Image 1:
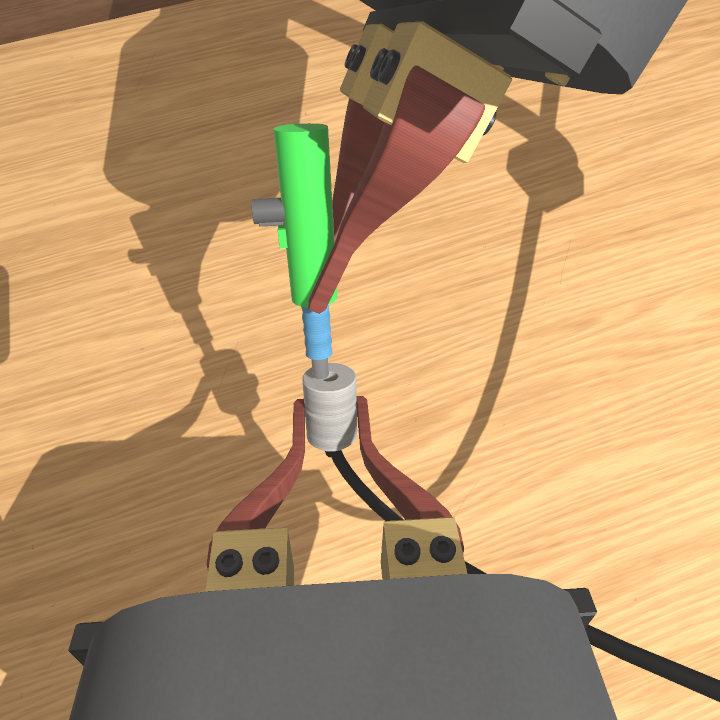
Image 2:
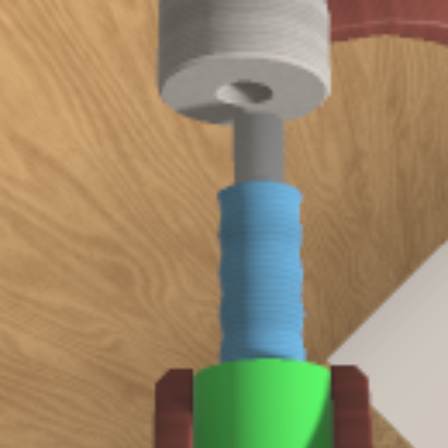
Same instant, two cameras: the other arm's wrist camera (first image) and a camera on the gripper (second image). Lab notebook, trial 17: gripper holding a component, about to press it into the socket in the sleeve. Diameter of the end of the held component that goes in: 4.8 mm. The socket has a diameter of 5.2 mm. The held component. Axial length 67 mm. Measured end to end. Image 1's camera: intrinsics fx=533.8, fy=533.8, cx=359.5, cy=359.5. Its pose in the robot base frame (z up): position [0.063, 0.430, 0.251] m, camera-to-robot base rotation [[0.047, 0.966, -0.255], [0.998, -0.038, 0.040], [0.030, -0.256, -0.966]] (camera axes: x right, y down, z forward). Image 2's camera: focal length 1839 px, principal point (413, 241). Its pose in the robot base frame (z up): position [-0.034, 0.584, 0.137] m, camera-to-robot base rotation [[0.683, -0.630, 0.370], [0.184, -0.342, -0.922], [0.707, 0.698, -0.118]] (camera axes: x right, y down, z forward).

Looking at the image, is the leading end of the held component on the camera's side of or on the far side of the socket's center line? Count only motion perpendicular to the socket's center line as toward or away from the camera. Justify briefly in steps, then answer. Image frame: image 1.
Image 1: tip at (320, 374), socket at (329, 376)
Image 2: tip at (258, 120), socket at (244, 93)
Let g be the gap along the axis, d the offset away from image 1's camera, and s the offset to the right in image 1
s ≈ -2.5 mm
In image 1 it looks 0.6 mm out along the axis: 0.83 g + 0.55 d + 0.01 s = 0.6
In image 2 it looks 1.3 mm across the axis (right is positive): -1.0 d + 0.08 s = 1.3
Solving: g = 1.7 mm, d = -1.5 mm
Answer: Camera's side
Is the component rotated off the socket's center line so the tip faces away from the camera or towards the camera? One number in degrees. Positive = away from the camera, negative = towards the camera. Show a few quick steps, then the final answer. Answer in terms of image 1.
Tip at (320, 374)
50 mm back along its center line: (307, 204)
If it were straight, that would be at (311, 204)
The difference has a component of 0.1 px towards the camera
At about 1.13 px/mm, that's 0.1 / 1.13 = 0.1 mm
Its rear end leans asin(0.1 / 50) = 0° that way
Answer: 0
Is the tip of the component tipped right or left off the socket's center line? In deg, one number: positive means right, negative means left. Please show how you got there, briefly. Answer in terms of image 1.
Tip at (320, 374)
50 mm back along its center line: (307, 204)
If it were straight, that would be at (311, 204)
The difference has a component of 4.3 px left
At about 4.1 px/mm, that's 4.3 / 4.1 = 1.0 mm
Its rear end leans asin(1.0 / 50) = 1° that way, so its tip points right
Answer: 1
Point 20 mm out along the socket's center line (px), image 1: (326, 316)
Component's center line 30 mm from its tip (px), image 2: (263, 431)
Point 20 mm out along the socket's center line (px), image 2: (247, 296)
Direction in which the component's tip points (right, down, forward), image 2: [-0.04, -0.95, 0.32]
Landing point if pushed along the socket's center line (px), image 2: (257, 104)
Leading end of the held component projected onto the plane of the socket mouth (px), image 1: (321, 379)
